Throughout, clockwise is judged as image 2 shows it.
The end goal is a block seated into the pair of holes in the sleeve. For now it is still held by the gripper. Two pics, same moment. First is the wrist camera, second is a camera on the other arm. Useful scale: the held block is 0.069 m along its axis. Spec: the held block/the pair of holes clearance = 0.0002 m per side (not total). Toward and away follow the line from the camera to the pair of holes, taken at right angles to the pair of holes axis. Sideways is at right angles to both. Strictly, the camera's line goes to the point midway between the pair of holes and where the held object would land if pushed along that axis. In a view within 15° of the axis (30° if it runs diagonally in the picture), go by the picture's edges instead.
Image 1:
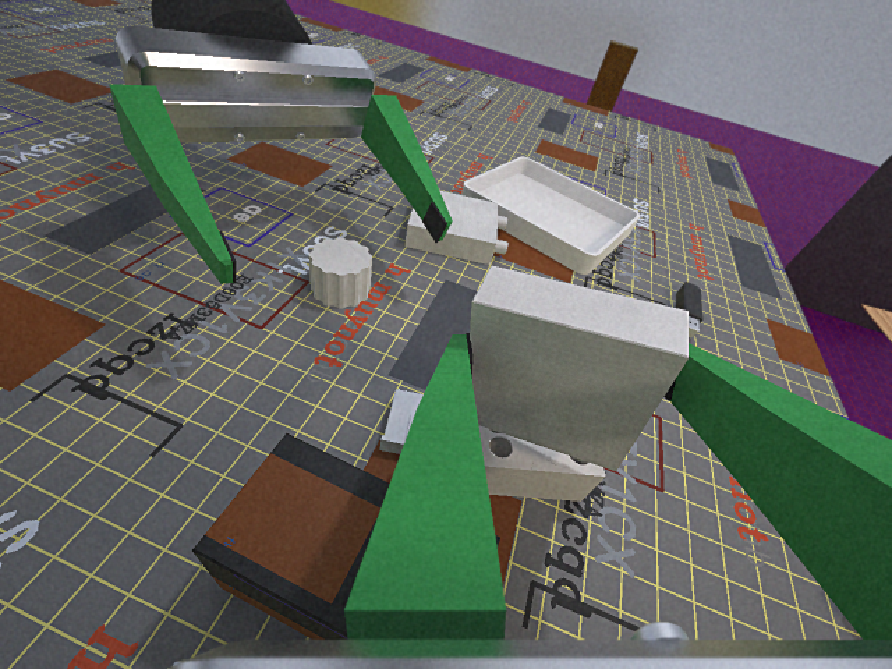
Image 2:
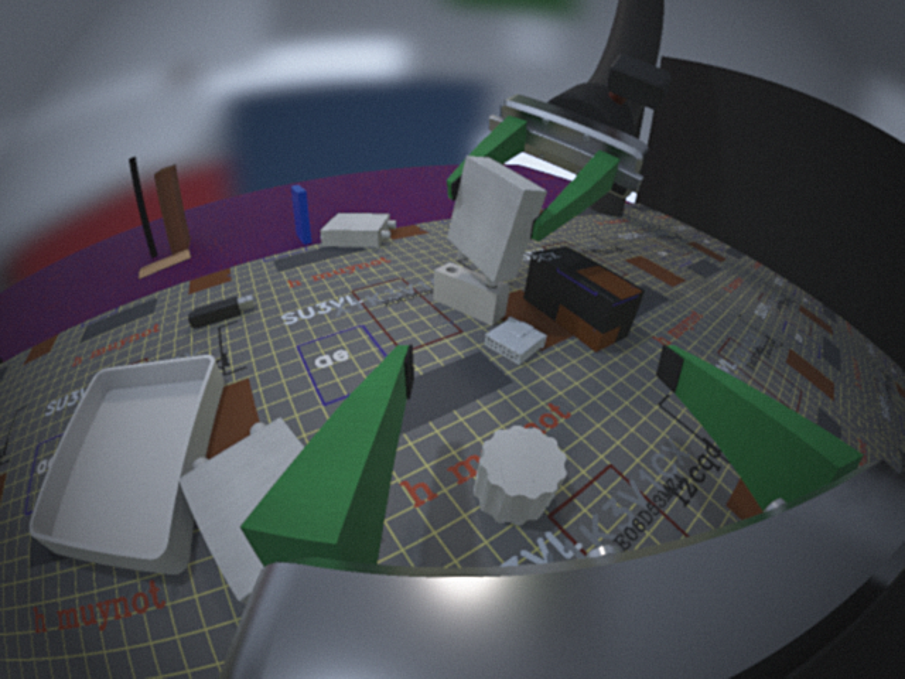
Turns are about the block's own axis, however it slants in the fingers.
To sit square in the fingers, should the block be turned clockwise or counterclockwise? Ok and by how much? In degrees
21 degrees counterclockwise

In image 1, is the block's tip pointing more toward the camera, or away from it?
Away
